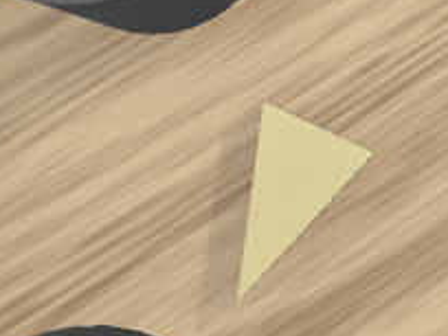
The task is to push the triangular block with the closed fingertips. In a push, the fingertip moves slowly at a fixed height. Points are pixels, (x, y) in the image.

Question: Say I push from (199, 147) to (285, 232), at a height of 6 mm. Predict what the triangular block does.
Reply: It slides, and turns counterclockwise by about 35° (seen from above).
